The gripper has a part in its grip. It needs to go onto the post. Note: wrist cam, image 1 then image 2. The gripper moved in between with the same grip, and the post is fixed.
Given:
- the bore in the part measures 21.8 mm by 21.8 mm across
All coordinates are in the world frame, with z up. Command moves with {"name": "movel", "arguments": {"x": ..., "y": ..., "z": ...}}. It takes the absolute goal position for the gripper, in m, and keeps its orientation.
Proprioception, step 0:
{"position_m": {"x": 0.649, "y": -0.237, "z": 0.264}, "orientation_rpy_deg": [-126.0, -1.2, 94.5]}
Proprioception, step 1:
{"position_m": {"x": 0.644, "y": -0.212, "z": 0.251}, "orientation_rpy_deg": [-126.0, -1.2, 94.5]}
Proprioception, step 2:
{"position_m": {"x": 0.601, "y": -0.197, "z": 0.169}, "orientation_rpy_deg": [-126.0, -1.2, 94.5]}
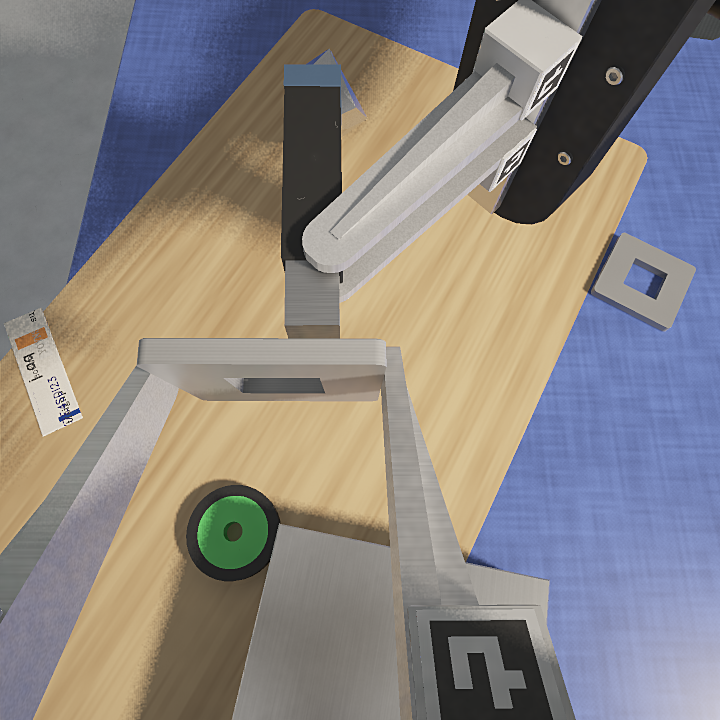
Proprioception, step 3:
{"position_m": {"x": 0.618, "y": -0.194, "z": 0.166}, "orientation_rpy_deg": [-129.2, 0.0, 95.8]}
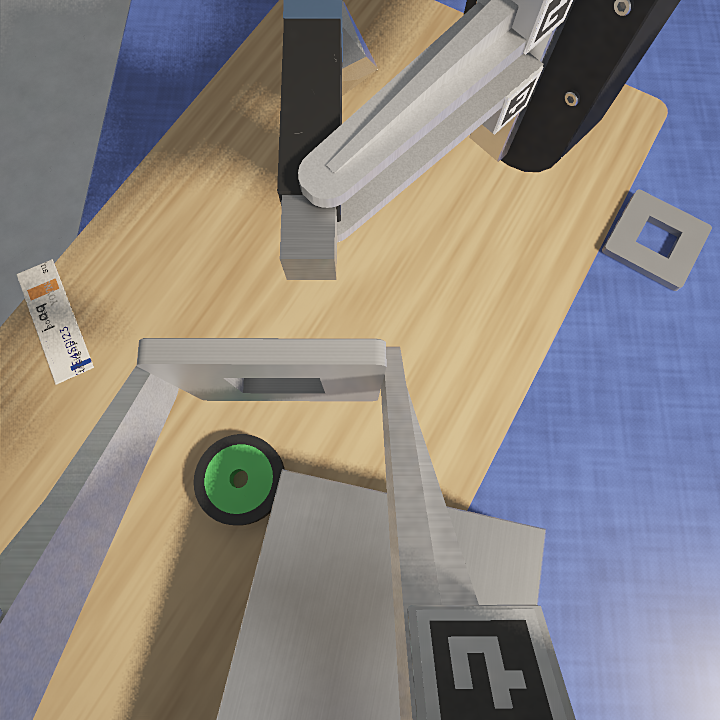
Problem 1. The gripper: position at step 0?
{"x": 0.649, "y": -0.237, "z": 0.264}

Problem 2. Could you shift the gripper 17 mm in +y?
{"name": "movel", "arguments": {"x": 0.618, "y": -0.177, "z": 0.166}}
